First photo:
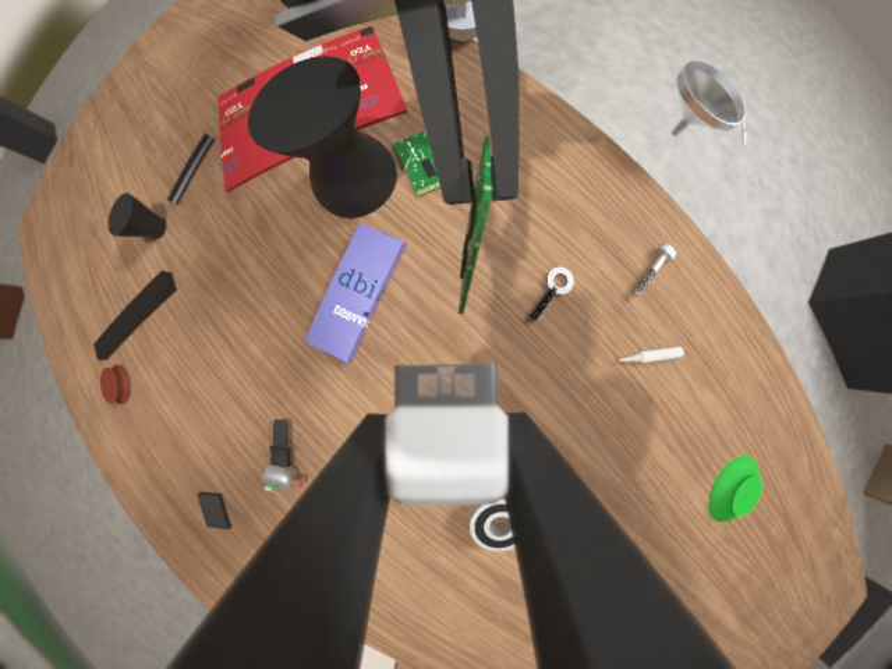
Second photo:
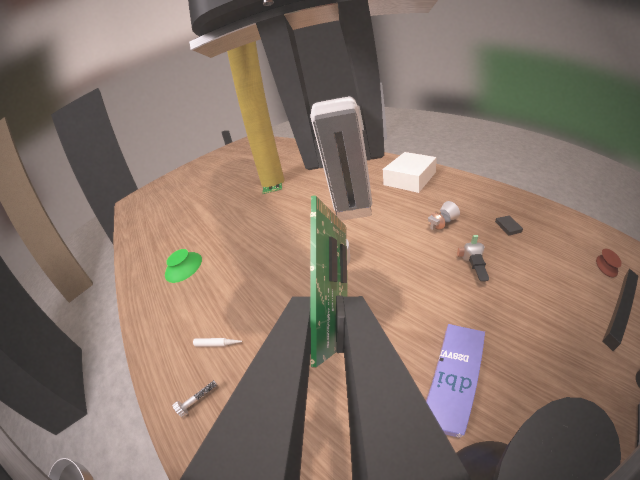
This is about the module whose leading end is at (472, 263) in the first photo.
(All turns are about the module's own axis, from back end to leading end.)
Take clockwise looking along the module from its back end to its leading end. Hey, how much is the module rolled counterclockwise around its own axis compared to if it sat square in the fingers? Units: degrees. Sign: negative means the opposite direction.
18
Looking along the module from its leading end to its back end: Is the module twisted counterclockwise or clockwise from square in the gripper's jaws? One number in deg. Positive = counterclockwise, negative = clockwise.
-18
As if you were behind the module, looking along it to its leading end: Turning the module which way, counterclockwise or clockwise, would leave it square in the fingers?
Clockwise
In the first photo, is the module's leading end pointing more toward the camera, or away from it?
Toward
